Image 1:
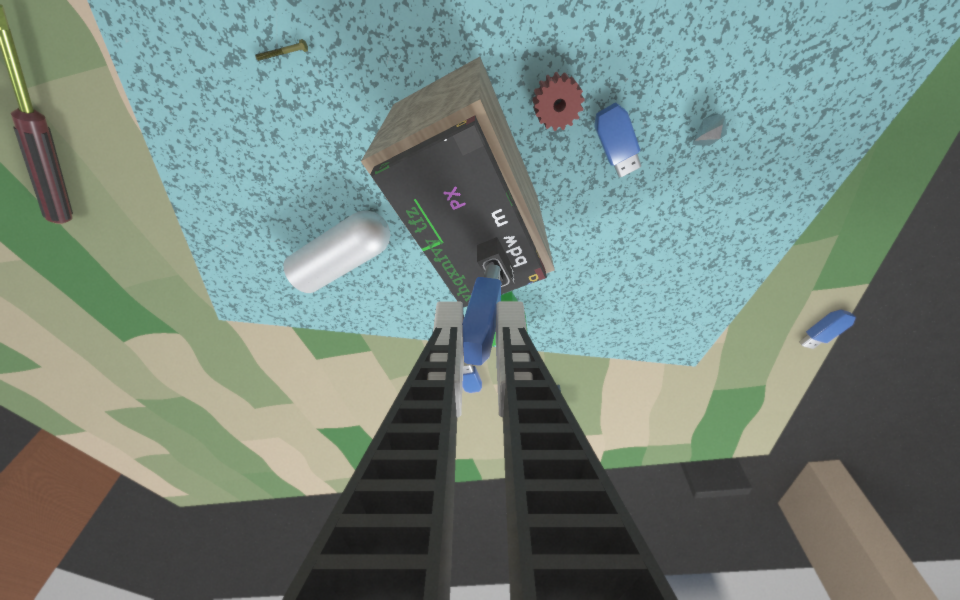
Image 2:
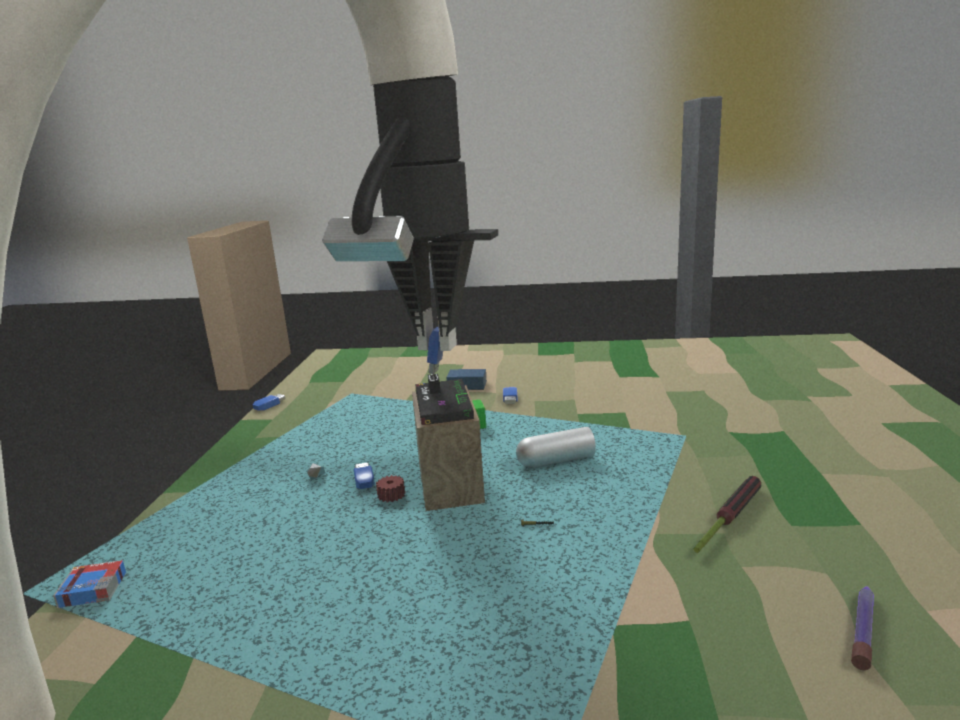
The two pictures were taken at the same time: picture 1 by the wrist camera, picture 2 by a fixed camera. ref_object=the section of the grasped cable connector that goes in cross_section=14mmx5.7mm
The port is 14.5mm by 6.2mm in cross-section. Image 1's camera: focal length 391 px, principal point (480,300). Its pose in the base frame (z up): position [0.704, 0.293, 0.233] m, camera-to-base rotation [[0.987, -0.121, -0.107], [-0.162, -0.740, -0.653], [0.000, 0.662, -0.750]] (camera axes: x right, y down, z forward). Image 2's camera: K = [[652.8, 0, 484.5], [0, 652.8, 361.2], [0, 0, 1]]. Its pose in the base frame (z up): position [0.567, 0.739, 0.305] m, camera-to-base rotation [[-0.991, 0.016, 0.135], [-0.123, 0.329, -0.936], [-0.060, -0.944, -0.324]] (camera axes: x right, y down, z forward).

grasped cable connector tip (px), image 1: (493,278)
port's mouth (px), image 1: (496,273)
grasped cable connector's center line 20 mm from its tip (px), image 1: (484,312)
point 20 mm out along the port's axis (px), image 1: (497,304)
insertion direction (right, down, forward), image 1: [0.00, -0.66, 0.75]
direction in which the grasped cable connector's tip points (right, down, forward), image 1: [0.19, -0.67, 0.72]
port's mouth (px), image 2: (433,377)
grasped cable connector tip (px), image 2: (433,371)
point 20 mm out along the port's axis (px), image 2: (431,356)
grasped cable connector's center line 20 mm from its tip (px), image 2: (435,350)
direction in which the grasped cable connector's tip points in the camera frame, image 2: [-0.13, 0.93, 0.35]
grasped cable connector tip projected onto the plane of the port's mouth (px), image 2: (434,378)
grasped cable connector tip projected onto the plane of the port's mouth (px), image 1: (492,267)
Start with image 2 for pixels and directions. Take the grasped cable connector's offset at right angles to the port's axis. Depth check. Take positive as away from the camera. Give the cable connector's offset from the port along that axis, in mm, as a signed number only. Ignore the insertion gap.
-3
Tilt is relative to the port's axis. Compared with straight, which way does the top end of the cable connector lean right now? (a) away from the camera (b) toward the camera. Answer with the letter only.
b
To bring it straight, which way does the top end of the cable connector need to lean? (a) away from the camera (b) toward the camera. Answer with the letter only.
a
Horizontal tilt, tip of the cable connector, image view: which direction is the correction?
Right
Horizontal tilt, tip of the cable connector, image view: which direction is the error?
Left
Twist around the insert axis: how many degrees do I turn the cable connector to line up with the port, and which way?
25°, counterclockwise
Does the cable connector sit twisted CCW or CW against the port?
It sits twisted 25° CW.
